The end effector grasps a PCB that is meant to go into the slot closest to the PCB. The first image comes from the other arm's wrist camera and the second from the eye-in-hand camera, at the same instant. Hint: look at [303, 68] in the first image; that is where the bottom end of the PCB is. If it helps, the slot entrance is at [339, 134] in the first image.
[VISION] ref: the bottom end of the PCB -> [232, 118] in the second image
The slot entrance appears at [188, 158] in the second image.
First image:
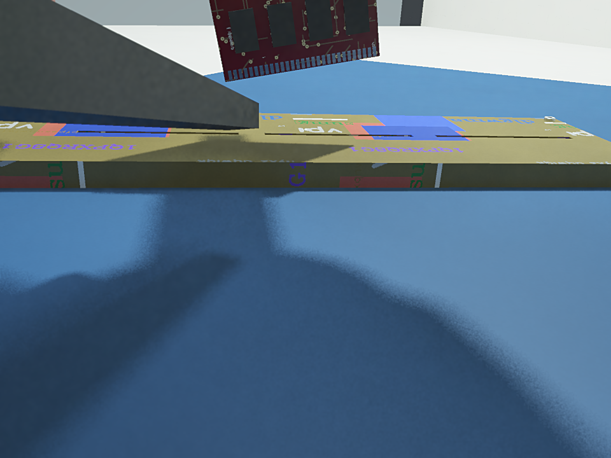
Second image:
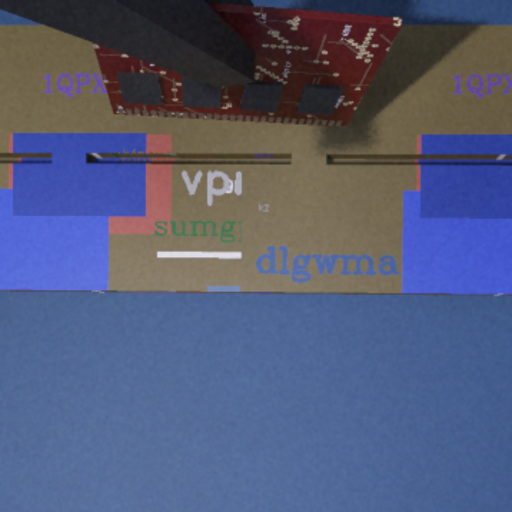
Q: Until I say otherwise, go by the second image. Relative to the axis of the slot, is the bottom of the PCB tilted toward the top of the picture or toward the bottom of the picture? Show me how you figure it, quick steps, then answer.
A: Bottom at [232, 118]
50 mm back along its center line: [245, 16]
If it were straight, that would be at [196, 37]
The difference has a component of 23.3 px toward the top of the picture
At about 5.28 px/mm, that's 23.3 / 5.28 = 4.4 mm
Its rear end leans asin(4.4 / 50) = 5° that way, so its bottom points toward the bottom of the picture
So: down
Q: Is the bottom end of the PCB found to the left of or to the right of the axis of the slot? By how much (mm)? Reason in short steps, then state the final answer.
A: Bottom at [232, 118], slot at [188, 158]
Gap along the axis ≈ 26.6 mm
Pushed straight in, it lands at [245, 145]
Its miss has a component of 56.7 px to the right
Scale that way ≈ 3.32 px/mm
Offset = 56.7 / 3.32 = 17.1 mm
So: 17.1 mm right
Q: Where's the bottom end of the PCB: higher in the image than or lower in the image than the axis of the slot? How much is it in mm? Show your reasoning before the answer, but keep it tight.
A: Bottom at [232, 118], slot at [188, 158]
Gap along the axis ≈ 26.6 mm
Pushed straight in, it lands at [245, 145]
Its miss has a component of 13.1 px toward the top of the picture
Scale that way ≈ 3.35 px/mm
Offset = 13.1 / 3.35 = 3.9 mm
So: 3.9 mm higher
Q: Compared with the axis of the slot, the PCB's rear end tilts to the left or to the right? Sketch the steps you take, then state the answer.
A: Bottom at [232, 118]
50 mm back along its center line: [245, 16]
If it were straight, that would be at [196, 37]
The difference has a component of 48.9 px to the right
At about 5.22 px/mm, that's 48.9 / 5.22 = 9.4 mm
Its rear end leans asin(9.4 / 50) = 11° that way, so its bottom points to the left
So: right
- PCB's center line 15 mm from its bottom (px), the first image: [297, 28]
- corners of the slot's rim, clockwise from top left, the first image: [264, 132], [410, 134], [413, 136], [265, 134]
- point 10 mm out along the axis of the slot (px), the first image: [341, 110]
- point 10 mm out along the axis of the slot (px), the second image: [181, 149]
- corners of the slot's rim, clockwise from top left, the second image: [86, 153], [291, 153], [291, 164], [86, 163]
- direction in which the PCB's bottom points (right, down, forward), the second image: [-0.16, 0.07, 0.98]
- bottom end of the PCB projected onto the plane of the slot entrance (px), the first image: [300, 136]
